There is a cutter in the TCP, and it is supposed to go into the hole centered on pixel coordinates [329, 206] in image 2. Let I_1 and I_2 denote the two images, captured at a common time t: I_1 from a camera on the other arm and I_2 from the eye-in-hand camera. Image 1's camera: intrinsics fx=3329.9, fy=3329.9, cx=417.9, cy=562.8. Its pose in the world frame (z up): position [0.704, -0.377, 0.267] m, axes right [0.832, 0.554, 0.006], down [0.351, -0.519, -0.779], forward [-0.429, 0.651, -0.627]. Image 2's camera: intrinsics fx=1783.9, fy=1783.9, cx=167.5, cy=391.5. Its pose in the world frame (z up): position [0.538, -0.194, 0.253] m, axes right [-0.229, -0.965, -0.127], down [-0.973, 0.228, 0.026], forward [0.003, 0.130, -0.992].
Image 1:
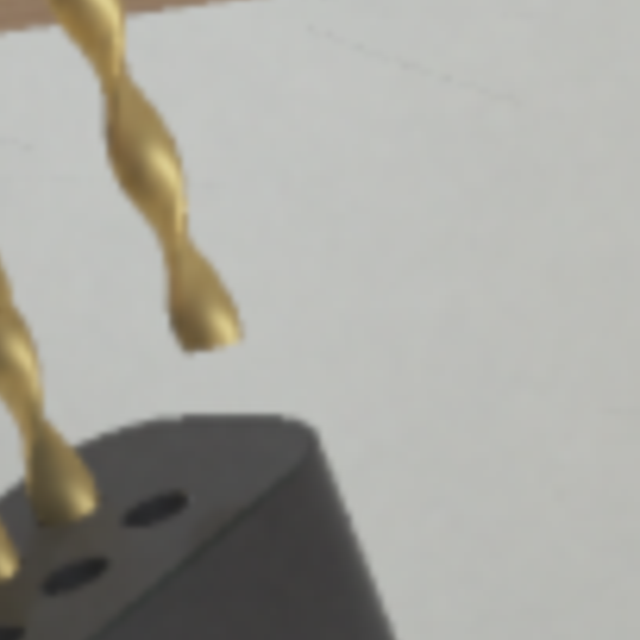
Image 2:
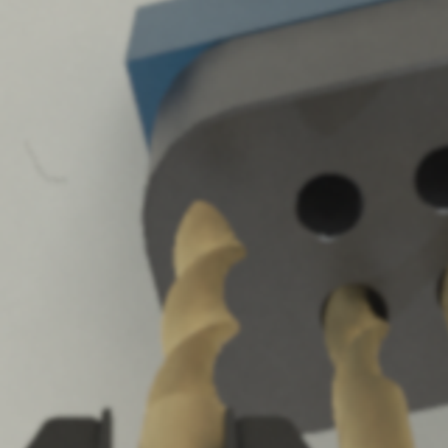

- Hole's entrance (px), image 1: (155, 509)
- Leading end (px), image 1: (213, 344)
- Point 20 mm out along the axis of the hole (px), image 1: (75, 314)
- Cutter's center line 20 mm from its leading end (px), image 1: (137, 141)
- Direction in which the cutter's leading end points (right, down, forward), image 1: [0.32, 0.88, 0.35]
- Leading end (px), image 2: (213, 230)
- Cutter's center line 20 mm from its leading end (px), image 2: (200, 322)
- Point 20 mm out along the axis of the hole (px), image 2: (341, 280)
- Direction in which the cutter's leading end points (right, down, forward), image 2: [0.07, -0.45, 0.89]
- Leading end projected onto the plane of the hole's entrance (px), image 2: (214, 190)
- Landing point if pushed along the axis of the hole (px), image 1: (256, 453)
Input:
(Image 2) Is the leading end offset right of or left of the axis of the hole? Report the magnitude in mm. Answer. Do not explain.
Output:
10.9 mm left
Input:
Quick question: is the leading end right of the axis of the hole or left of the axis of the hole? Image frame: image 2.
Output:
Left
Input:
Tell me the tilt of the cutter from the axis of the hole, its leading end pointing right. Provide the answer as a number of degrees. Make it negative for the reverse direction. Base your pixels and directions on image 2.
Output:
3
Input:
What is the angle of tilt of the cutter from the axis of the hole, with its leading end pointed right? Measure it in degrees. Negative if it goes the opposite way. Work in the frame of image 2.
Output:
3
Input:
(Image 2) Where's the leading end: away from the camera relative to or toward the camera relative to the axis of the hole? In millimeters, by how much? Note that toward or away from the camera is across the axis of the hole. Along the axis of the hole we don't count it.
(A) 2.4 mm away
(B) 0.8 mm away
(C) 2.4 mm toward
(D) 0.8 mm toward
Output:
C
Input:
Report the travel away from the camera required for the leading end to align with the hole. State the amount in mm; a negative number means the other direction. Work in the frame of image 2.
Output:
2.4
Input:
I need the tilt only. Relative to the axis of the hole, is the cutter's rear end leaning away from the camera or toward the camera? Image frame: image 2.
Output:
Away
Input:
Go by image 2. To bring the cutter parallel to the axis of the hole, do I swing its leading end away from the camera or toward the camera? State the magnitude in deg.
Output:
2° away
